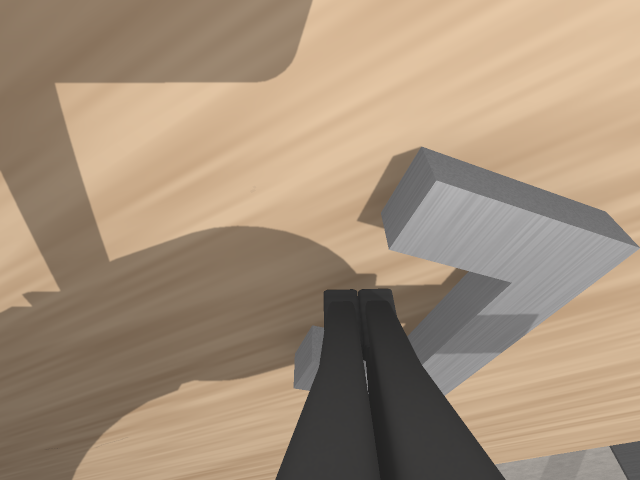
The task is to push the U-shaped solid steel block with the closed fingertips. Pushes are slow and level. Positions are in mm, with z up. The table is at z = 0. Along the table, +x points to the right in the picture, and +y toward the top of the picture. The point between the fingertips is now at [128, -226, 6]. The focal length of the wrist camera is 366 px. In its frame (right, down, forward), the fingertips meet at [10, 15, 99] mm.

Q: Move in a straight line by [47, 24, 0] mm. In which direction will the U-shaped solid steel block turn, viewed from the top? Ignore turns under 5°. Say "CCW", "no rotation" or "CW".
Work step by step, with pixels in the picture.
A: The push goes from [356, 297] to [569, 227].
In the picture, it goes mostly right.
The center of mass is at [441, 317].
The push's line passes above the center of mass.
Pushing right, above the center of mass, turns it clockwise.
Answer: CW
